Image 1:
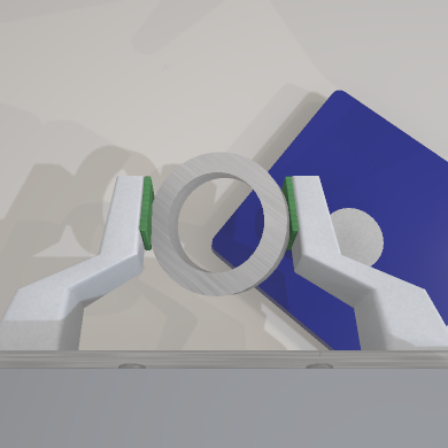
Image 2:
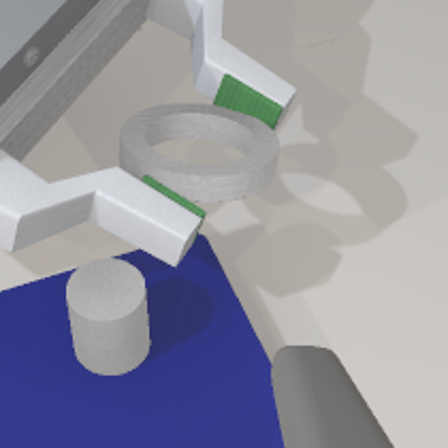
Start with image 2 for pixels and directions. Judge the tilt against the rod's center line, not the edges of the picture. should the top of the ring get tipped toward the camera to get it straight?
yes
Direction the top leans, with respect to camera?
Away from the camera.
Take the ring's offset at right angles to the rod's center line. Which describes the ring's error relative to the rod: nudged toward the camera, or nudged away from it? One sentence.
It's nudged away from the camera.
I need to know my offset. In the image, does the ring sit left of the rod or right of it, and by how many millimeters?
Right of it, 23.8 mm
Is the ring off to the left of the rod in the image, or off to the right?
It's off to the right.
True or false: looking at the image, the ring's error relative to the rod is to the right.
True
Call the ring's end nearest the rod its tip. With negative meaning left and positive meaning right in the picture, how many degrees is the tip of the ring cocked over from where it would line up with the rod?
-7°
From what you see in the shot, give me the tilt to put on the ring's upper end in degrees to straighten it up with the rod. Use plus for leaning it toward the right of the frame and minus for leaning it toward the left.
-7°
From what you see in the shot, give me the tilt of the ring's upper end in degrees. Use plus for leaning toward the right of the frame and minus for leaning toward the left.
7°
